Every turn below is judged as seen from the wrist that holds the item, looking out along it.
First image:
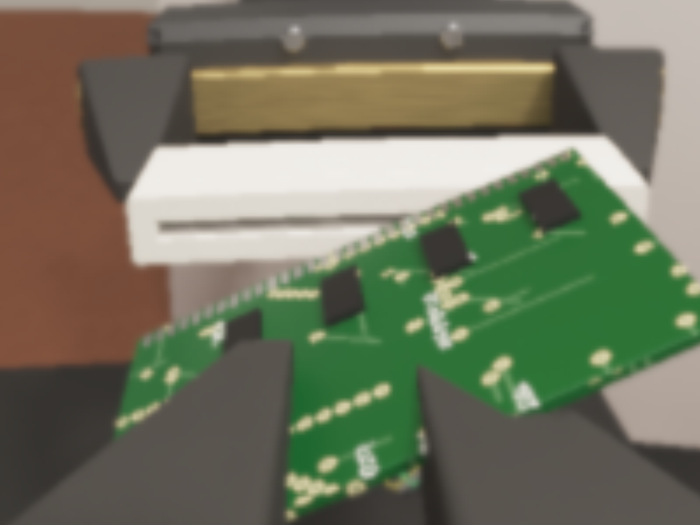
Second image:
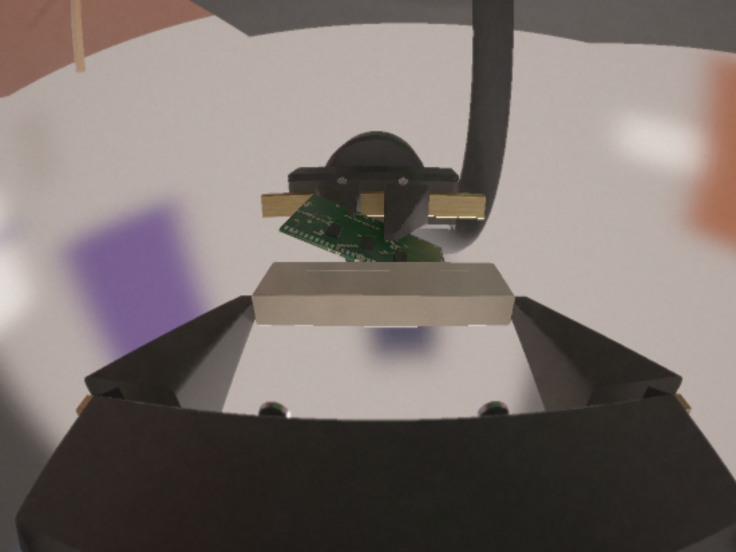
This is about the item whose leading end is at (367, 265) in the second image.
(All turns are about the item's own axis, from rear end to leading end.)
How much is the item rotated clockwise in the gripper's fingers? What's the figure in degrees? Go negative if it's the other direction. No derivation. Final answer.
-23
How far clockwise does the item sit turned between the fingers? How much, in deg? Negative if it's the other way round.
-23
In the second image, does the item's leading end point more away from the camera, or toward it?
Toward
